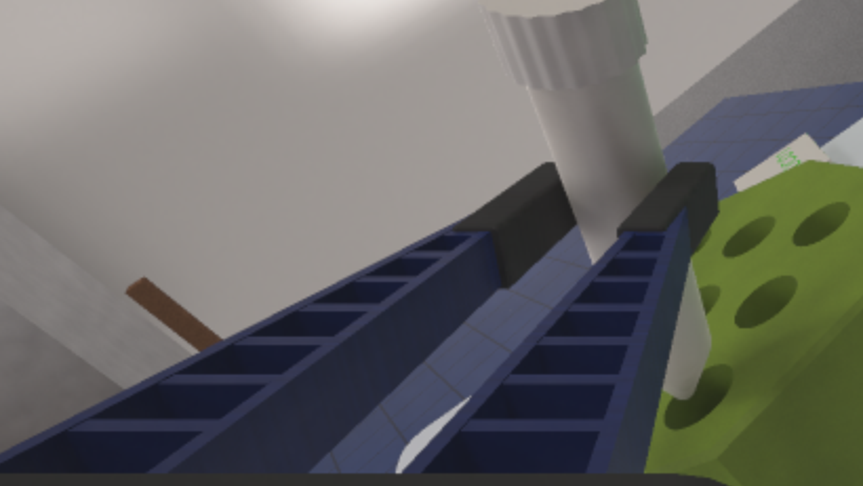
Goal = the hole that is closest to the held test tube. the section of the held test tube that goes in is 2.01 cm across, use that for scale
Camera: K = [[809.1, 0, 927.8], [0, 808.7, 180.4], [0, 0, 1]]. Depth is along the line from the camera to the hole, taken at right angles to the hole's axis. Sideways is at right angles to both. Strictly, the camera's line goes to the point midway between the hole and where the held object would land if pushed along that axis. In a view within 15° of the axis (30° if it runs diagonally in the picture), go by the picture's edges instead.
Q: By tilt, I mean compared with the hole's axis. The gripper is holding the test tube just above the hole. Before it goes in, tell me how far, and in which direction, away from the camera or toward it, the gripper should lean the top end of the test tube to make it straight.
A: 26 degrees, away from the camera
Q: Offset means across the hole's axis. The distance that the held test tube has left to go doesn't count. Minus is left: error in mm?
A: -1.9 mm
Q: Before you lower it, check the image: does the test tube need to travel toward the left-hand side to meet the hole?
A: No
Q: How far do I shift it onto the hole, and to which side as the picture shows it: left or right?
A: 1.9 mm to the right
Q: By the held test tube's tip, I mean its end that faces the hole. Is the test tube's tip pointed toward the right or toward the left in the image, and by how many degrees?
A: Toward the left, 14°
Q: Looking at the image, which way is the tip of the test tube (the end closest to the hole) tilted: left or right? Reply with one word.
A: left
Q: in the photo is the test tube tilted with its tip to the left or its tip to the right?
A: left
